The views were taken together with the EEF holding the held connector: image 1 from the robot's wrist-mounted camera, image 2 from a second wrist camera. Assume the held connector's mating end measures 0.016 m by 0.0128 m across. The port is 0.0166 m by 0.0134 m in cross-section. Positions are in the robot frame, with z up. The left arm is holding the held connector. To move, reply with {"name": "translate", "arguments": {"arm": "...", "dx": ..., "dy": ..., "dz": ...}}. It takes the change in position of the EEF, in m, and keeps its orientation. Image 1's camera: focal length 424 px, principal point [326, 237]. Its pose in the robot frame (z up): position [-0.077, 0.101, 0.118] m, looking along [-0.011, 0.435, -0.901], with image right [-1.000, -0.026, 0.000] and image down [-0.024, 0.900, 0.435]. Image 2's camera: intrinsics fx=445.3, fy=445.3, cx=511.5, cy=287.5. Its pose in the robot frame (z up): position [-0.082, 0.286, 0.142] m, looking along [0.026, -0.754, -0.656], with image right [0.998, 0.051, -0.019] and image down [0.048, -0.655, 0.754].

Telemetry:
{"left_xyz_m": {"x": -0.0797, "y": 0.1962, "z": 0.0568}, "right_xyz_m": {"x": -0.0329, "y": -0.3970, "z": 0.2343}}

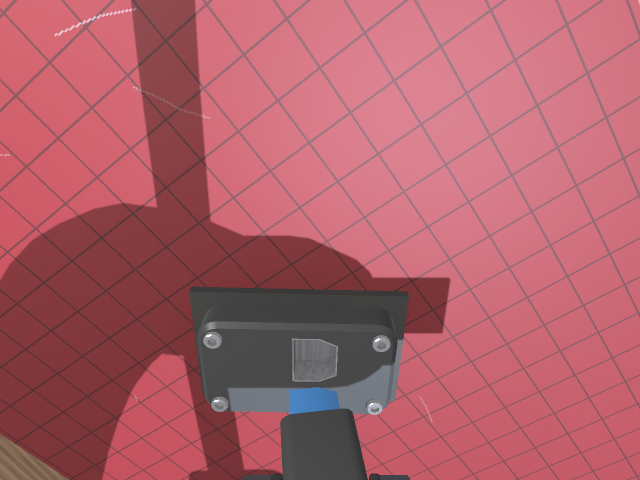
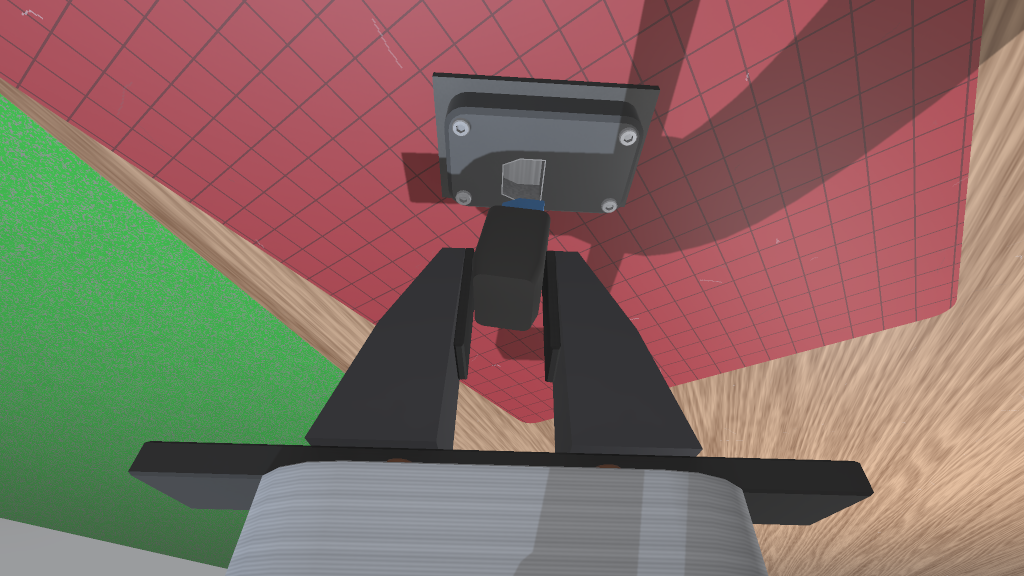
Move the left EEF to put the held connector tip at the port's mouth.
{"name": "translate", "arguments": {"arm": "left", "dx": -0.0001, "dy": 0.0009, "dz": -0.0192}}
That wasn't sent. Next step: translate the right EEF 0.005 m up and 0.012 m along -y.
{"name": "translate", "arguments": {"arm": "right", "dx": 0.0000, "dy": -0.0120, "dz": 0.0050}}
